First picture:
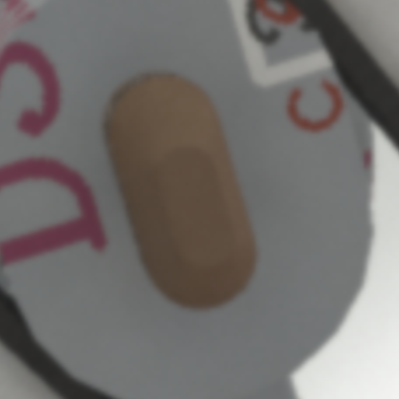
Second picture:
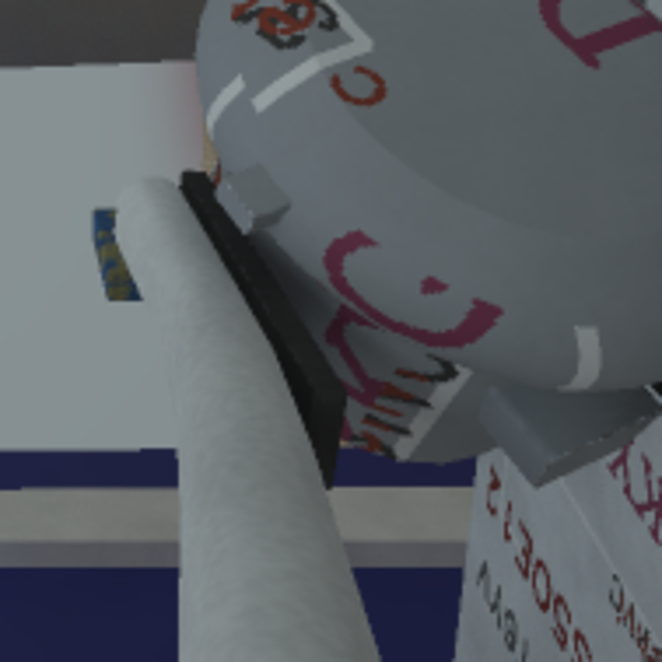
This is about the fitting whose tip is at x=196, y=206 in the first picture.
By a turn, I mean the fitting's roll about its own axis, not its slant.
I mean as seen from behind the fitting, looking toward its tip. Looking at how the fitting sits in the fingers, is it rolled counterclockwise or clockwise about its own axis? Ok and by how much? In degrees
counterclockwise, 26°
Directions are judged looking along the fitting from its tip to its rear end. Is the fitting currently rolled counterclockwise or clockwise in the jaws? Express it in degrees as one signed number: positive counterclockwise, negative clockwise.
-26
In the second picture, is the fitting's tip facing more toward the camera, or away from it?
away
